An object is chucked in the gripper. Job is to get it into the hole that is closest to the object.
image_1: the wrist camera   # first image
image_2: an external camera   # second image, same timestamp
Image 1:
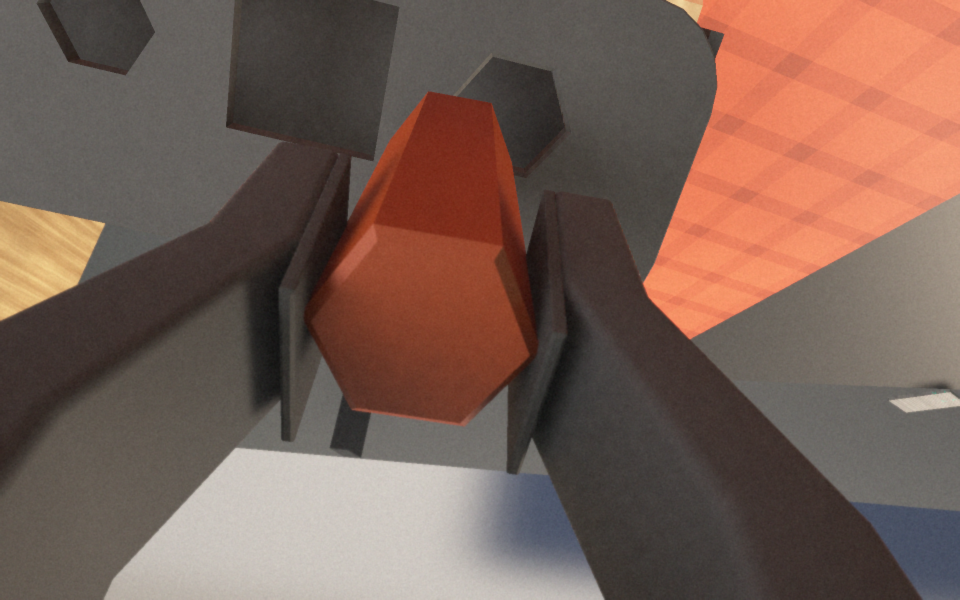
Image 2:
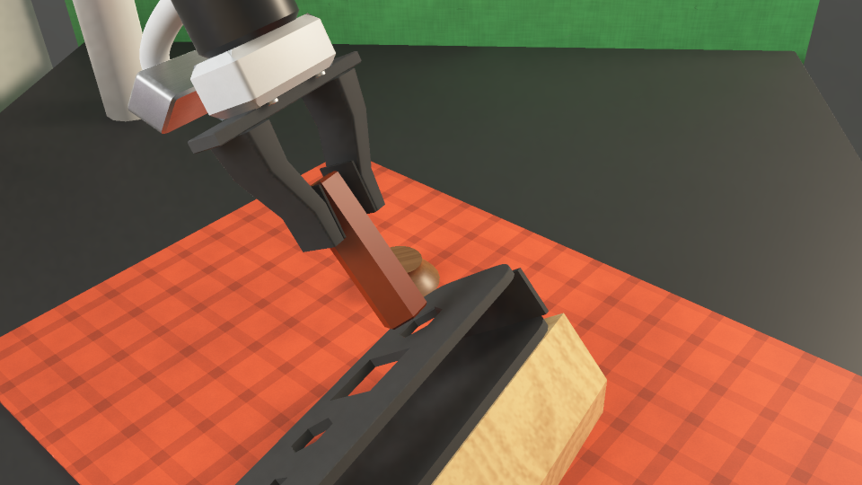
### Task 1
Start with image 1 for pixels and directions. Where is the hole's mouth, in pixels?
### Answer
[509, 117]
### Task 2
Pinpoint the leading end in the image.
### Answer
[451, 149]
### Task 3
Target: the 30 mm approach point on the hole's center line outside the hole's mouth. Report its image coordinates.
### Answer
[516, 152]
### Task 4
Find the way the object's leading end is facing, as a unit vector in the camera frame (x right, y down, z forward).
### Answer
[0.00, -0.44, 0.90]
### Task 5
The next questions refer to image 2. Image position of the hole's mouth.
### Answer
[420, 322]
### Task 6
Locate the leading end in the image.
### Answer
[406, 316]
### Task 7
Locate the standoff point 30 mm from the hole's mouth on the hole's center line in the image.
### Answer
[387, 274]
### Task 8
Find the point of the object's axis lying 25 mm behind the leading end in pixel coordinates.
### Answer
[378, 275]
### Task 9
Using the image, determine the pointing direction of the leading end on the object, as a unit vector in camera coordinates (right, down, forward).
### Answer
[0.55, 0.82, 0.18]
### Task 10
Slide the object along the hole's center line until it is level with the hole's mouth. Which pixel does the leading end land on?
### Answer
[417, 331]
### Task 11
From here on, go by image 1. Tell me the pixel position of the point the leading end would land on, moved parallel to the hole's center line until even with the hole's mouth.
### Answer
[453, 139]
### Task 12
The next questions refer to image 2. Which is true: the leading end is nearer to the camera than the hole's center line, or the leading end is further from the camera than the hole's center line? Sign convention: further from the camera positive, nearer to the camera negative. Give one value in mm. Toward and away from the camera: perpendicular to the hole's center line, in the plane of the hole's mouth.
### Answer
-13
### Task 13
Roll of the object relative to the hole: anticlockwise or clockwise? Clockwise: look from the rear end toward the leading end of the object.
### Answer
anticlockwise
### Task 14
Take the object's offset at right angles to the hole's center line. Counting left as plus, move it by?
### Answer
-4 mm
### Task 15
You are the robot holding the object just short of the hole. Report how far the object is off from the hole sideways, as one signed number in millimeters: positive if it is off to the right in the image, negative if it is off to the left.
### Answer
-4 mm
